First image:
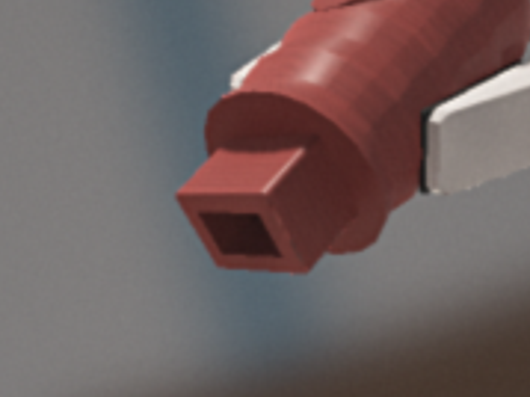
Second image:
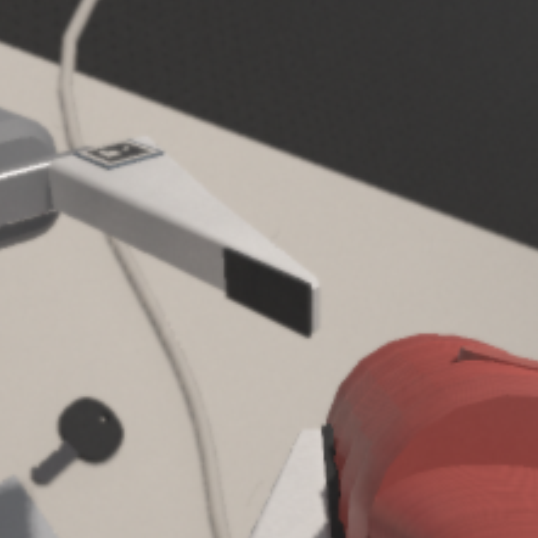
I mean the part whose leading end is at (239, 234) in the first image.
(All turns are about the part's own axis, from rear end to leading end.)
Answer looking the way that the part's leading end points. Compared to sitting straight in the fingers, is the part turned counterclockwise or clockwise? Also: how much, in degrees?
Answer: 14° clockwise
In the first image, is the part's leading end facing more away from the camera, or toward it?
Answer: toward
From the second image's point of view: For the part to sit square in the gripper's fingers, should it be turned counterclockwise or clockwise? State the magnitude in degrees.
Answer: 14° counterclockwise
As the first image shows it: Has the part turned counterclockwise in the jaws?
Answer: yes
